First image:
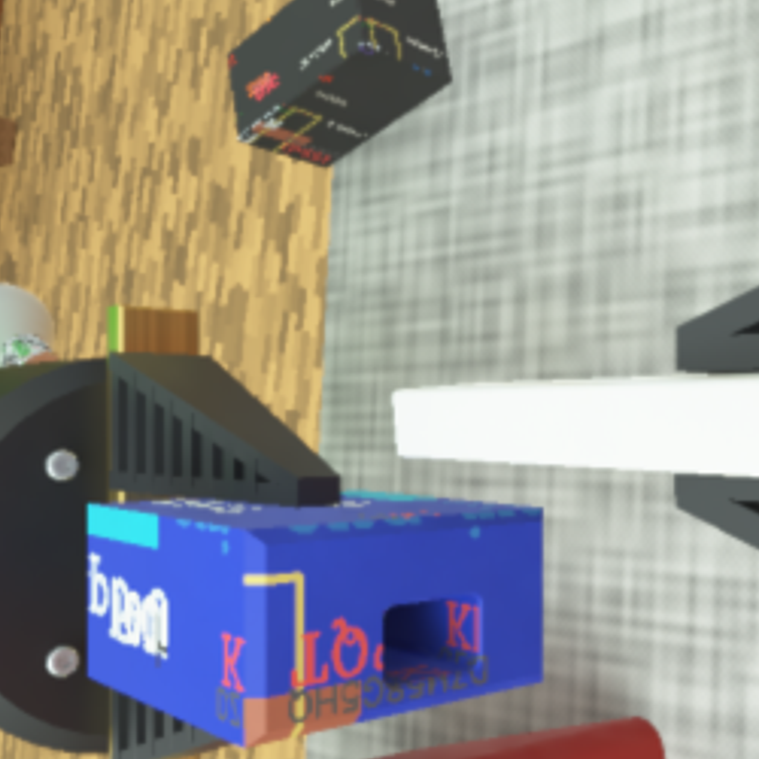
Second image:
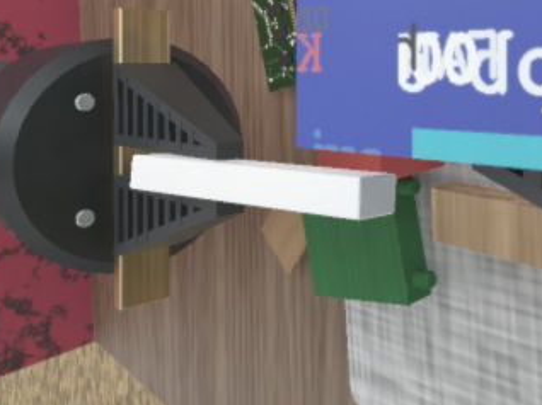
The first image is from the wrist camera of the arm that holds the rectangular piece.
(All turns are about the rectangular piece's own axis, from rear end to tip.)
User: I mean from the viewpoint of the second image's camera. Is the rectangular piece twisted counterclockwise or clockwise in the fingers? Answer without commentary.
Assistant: Clockwise
